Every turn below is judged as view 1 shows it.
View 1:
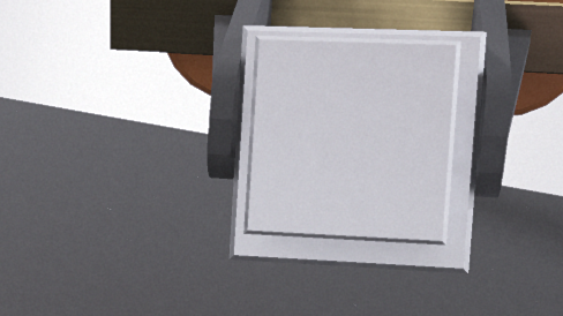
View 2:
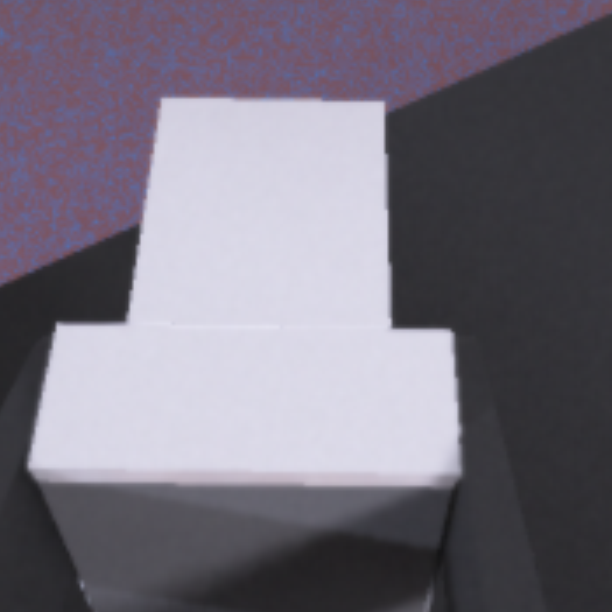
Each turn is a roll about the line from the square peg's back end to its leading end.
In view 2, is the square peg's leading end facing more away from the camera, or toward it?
away
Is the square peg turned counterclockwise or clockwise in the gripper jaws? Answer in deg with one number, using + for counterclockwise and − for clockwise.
1.3
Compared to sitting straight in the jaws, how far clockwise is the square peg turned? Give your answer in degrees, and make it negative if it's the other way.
-1.3
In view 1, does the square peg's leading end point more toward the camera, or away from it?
toward
